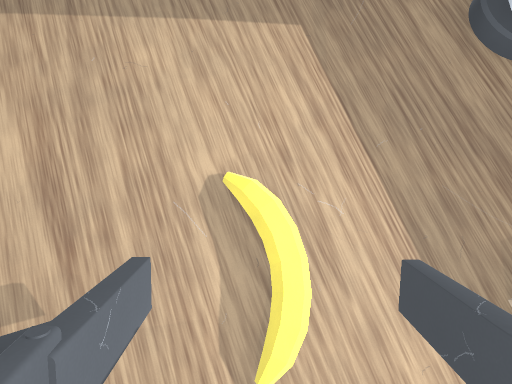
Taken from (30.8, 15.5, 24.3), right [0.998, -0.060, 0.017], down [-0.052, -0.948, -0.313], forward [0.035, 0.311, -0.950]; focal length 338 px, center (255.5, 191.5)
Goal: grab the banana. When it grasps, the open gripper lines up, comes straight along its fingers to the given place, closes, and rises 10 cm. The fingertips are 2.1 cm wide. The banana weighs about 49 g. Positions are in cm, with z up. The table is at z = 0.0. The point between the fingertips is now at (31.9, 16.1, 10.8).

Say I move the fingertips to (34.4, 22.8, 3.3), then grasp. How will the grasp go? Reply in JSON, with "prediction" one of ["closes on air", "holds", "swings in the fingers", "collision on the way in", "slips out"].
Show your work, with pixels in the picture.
Open fingertips: (224, 183) and (369, 184)
Their height above the table: 3.3 cm
Way in: clear.
Between the pads: nothing. They close 0.8 cm short of it.
Answer: {"prediction": "closes on air"}
